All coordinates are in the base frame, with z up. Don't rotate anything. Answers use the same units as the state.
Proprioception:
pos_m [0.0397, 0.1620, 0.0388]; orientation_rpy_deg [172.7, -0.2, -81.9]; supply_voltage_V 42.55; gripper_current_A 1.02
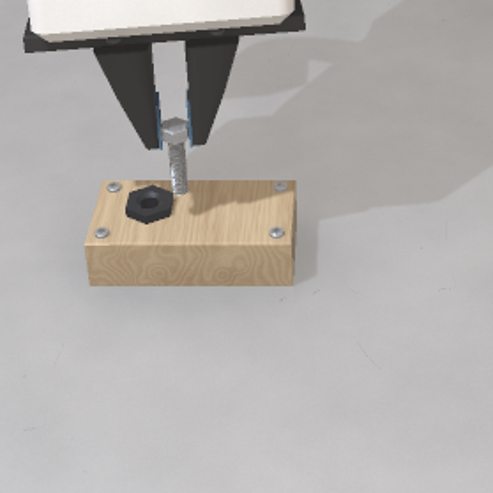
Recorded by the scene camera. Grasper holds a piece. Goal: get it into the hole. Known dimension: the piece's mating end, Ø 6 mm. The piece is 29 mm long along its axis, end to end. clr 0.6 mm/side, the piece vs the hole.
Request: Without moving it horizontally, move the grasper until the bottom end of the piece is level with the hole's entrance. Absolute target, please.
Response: [0.0397, 0.1620, 0.0305]
